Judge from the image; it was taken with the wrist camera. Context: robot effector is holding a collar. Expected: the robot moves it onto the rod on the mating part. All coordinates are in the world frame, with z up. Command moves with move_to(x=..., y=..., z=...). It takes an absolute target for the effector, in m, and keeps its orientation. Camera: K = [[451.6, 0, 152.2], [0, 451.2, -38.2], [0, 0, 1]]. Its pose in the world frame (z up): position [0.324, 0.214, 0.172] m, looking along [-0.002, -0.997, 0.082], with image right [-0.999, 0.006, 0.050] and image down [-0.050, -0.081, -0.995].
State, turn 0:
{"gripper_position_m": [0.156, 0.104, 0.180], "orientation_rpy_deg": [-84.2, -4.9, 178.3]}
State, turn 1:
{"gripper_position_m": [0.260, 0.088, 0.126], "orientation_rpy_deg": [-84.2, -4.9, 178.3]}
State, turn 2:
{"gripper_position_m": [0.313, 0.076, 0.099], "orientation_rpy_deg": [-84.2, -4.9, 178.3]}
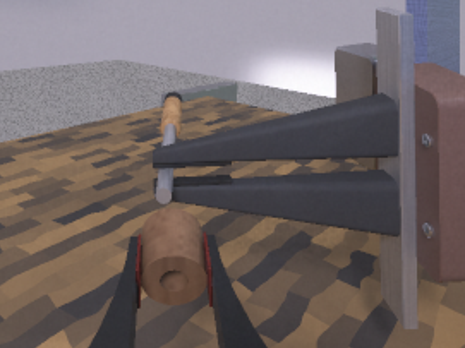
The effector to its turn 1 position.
move_to(x=0.260, y=0.088, z=0.126)
